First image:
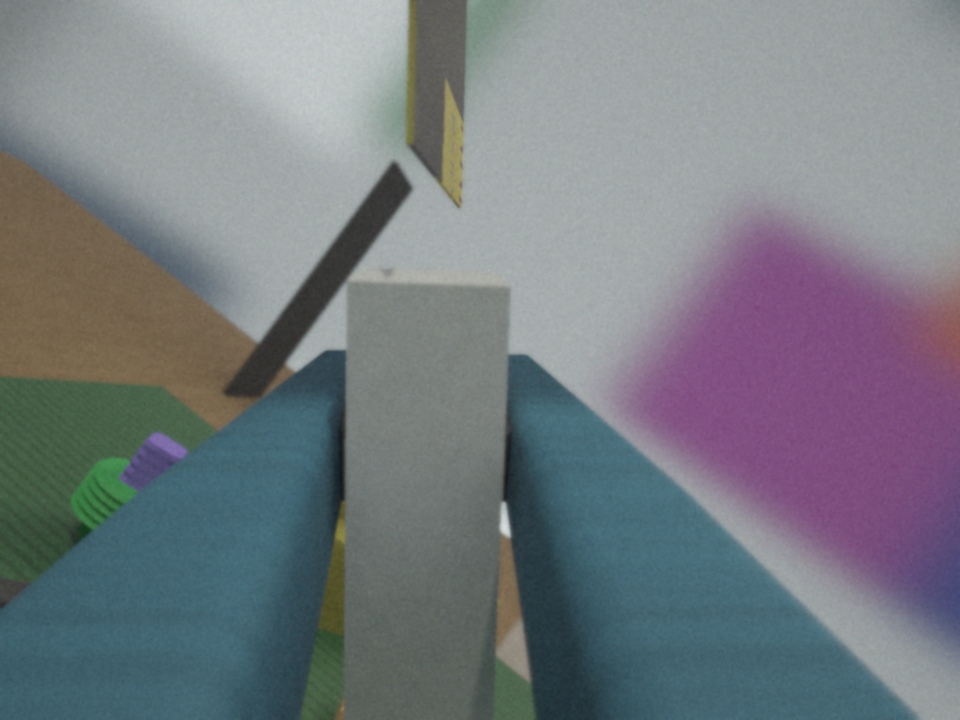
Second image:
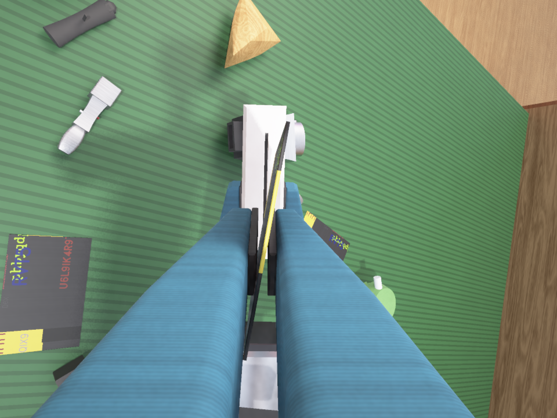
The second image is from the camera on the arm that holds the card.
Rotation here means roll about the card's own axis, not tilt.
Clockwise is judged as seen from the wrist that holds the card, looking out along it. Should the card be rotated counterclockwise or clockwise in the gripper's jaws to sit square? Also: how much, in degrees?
counterclockwise, 9°
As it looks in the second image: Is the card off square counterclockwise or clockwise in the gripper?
clockwise
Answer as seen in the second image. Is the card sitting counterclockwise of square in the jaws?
no
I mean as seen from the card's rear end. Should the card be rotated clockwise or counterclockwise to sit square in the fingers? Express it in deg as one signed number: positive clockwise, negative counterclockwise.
-9
